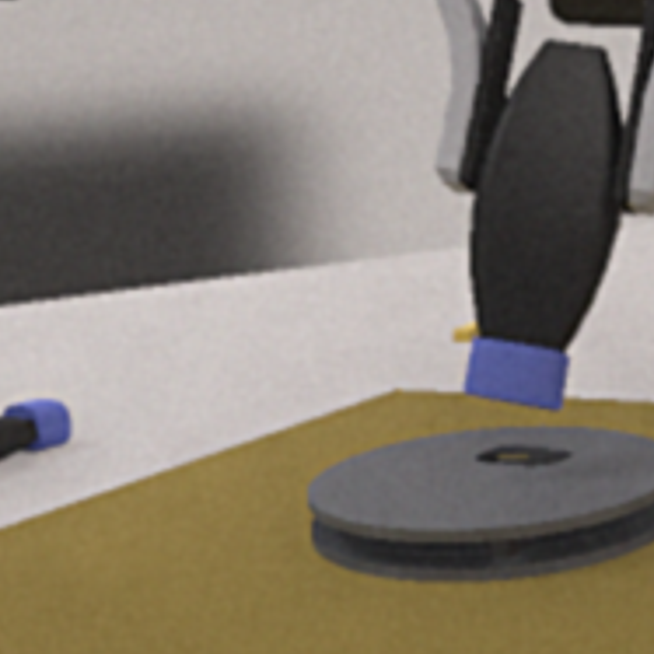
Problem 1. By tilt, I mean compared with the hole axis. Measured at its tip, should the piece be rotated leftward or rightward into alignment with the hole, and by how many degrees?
Rightward, 15°
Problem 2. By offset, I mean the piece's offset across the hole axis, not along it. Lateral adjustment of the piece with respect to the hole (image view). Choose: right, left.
Right
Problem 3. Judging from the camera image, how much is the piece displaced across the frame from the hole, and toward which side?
1 mm toward the left
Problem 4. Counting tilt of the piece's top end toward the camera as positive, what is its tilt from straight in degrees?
-15°
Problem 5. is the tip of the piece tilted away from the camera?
no
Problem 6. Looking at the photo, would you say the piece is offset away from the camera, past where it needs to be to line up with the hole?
No
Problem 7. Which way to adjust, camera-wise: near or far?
Far.
